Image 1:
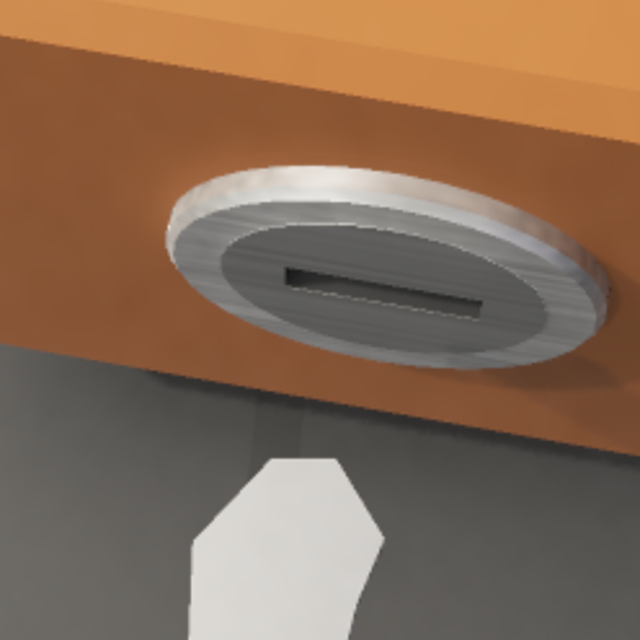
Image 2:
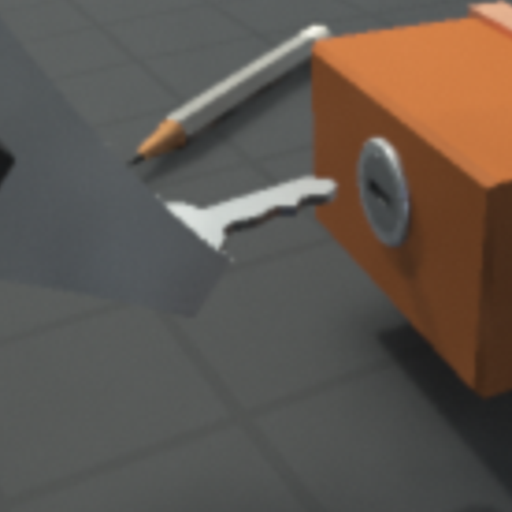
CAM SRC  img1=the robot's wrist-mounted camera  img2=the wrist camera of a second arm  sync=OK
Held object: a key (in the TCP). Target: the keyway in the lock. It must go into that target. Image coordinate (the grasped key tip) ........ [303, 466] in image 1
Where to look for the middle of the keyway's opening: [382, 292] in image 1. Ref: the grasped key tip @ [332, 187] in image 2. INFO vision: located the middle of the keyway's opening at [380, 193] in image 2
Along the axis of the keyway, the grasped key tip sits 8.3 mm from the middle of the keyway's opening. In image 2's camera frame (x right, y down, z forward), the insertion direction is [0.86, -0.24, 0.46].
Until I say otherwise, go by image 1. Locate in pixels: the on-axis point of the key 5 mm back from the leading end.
[302, 602]
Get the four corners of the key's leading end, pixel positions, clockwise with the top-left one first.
[271, 459], [335, 458], [334, 472], [272, 473]
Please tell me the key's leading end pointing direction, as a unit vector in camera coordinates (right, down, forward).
[-0.03, -0.84, 0.54]
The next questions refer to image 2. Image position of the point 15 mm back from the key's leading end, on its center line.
[257, 211]
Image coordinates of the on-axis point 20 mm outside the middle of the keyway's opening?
[273, 218]
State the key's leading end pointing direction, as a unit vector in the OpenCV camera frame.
[0.75, -0.30, 0.59]
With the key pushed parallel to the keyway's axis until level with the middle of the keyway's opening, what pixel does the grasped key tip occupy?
[375, 177]
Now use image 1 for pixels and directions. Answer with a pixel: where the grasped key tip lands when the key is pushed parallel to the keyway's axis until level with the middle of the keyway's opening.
[341, 265]
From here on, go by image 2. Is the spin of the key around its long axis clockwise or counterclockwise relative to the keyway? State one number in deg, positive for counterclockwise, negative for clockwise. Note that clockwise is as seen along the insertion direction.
0
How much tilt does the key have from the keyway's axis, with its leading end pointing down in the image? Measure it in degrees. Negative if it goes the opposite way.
-4
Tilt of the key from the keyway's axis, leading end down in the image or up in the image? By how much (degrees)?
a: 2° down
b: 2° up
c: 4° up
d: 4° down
c
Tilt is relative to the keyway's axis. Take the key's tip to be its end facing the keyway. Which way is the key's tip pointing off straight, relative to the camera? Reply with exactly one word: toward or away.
away
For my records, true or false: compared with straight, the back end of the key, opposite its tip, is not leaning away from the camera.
True
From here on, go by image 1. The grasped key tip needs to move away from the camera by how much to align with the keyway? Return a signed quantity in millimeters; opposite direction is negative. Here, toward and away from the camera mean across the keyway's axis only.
2.2
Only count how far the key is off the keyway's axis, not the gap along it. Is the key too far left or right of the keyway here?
left
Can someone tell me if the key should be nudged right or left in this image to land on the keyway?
It should be nudged right.
